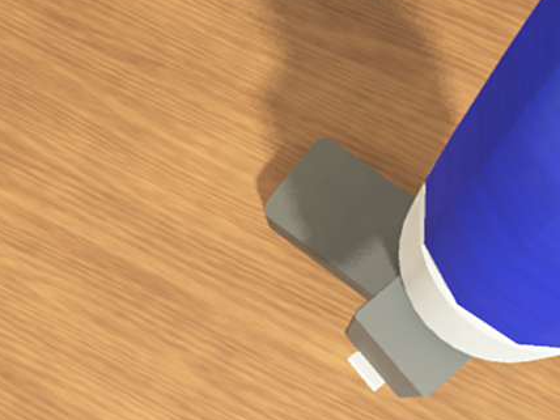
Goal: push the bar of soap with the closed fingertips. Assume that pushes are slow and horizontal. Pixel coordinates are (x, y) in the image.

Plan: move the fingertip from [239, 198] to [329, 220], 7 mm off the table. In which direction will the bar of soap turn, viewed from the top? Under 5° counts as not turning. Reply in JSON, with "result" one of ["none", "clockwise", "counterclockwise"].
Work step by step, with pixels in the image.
In the image, it goes mostly right.
The center of mass is at [353, 223].
The push's line passes through the center of mass.
Pushing right, through the center of mass, slides it with almost no turn.
Answer: {"result": "none"}
